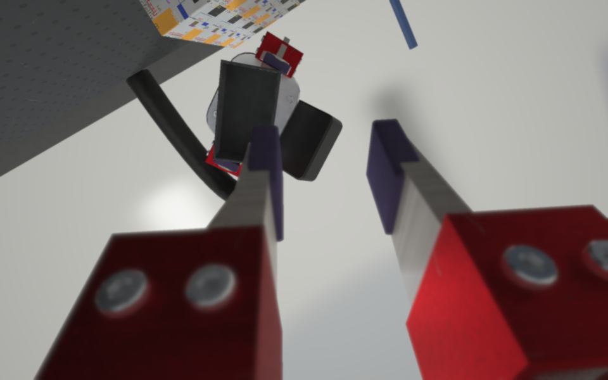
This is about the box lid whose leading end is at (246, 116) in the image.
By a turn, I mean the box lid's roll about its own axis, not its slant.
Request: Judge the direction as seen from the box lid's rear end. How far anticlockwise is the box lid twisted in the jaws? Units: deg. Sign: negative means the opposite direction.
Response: -20

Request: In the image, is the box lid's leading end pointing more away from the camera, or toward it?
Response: Toward

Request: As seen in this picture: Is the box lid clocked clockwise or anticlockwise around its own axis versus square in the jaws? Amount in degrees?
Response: 20° anticlockwise
